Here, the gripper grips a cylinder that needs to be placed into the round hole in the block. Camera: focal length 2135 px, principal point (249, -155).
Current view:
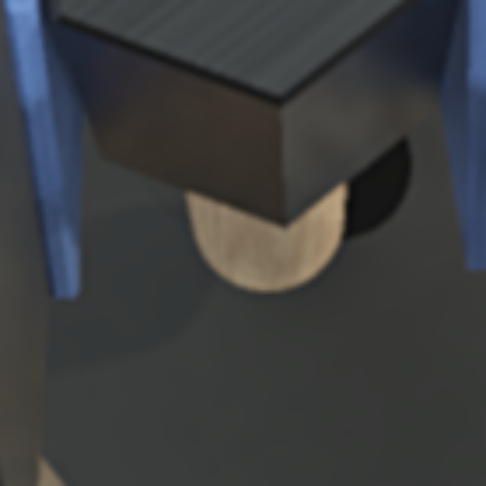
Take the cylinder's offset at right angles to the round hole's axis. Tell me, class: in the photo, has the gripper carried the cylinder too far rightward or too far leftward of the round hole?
It has carried it too far leftward.

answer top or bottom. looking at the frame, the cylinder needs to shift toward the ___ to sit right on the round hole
top

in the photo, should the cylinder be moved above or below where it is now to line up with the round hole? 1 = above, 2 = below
1

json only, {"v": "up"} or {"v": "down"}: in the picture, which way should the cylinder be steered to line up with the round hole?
{"v": "up"}

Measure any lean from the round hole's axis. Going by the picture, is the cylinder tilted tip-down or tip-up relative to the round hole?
tip-down

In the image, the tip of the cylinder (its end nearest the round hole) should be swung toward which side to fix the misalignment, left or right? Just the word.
right
